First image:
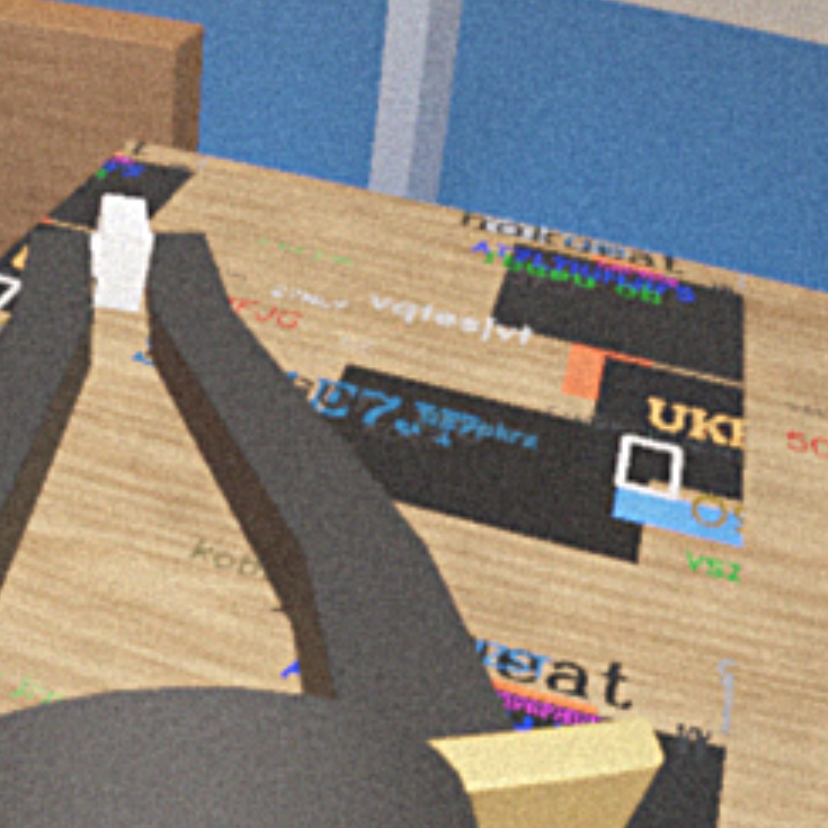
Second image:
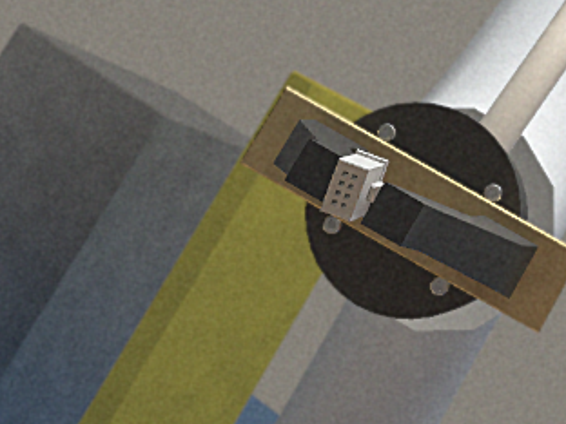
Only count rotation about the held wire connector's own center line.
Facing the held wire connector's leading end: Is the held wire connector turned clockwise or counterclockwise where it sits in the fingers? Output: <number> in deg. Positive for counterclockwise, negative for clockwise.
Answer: 9
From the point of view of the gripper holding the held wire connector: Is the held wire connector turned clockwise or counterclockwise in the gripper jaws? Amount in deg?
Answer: clockwise, 9°
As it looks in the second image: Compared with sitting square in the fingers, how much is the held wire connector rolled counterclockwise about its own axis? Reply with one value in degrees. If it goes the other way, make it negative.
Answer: 9
